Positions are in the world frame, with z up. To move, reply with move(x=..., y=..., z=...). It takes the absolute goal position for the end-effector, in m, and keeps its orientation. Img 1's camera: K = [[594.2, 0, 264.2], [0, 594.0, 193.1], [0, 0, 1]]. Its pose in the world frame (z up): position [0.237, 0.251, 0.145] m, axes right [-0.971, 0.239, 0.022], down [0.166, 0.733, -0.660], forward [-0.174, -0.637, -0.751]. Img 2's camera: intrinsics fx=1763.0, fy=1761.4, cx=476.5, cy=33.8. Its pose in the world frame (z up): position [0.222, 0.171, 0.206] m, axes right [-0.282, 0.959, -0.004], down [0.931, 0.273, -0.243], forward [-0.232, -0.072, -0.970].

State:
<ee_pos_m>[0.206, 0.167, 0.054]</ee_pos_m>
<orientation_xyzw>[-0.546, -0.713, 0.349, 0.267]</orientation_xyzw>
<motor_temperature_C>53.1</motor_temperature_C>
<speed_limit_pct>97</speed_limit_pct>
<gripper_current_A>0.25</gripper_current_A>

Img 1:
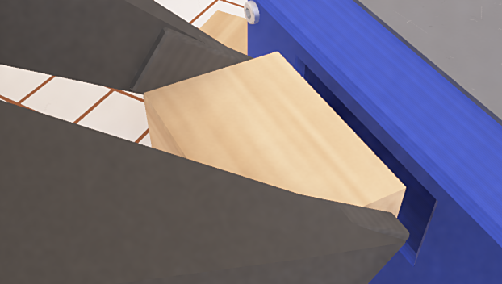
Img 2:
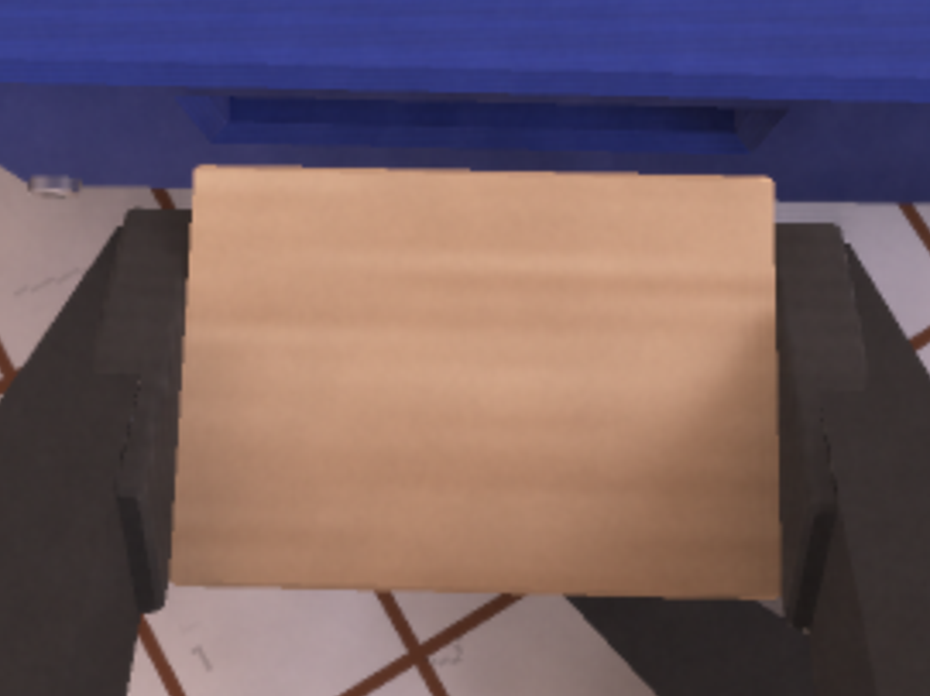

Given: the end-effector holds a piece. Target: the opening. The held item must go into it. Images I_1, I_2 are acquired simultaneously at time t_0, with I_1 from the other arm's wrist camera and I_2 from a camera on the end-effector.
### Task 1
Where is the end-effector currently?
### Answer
[0.206, 0.167, 0.054]
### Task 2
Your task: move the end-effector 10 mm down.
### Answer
move(x=0.206, y=0.167, z=0.044)
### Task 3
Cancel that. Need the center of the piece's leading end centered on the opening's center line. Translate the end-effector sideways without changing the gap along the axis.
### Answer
move(x=0.206, y=0.167, z=0.046)
